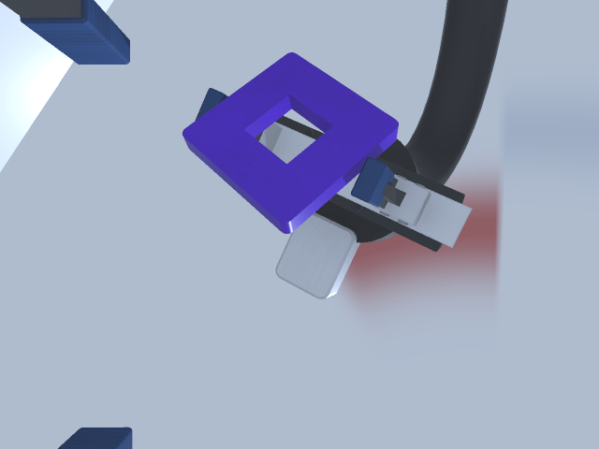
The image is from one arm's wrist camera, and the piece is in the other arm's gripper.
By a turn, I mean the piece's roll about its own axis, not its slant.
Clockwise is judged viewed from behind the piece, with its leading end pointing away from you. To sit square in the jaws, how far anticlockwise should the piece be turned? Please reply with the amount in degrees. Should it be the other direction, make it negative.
-15

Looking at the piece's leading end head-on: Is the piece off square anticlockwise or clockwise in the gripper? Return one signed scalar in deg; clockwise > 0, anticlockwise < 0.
15

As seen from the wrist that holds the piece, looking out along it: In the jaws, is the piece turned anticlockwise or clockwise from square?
anticlockwise

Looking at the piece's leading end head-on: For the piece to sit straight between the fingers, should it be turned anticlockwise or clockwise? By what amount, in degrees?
15 degrees anticlockwise
